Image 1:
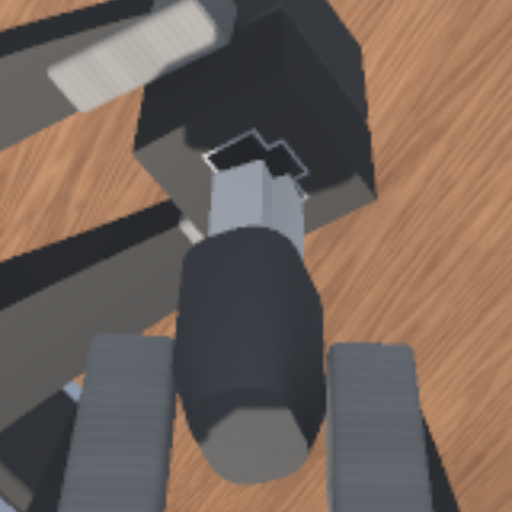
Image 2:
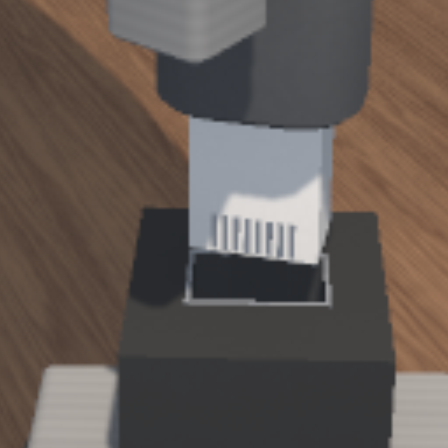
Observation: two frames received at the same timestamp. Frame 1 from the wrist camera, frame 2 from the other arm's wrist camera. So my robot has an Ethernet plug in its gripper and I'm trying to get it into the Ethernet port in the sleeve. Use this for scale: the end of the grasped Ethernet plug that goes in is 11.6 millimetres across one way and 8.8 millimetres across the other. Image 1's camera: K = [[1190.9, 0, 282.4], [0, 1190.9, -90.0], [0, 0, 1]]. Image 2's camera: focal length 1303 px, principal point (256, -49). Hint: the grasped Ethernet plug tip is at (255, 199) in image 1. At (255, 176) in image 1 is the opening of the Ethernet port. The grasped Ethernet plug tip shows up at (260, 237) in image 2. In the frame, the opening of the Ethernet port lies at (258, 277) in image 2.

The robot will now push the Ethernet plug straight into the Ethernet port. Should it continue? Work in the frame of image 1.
Not yet. Turn the Ethernet plug 12° counterclockwise, as seen from its rear end. Then guide it straight in.
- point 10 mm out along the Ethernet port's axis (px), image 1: (253, 229)
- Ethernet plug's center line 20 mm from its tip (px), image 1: (251, 317)
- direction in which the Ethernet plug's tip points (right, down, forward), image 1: [0.00, -0.43, 0.90]
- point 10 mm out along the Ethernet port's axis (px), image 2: (260, 184)
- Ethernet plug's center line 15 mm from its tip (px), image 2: (263, 90)
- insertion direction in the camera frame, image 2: [-0.02, 0.93, 0.37]
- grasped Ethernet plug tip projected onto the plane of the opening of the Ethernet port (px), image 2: (259, 278)
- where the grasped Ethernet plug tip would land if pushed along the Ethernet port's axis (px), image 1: (255, 177)
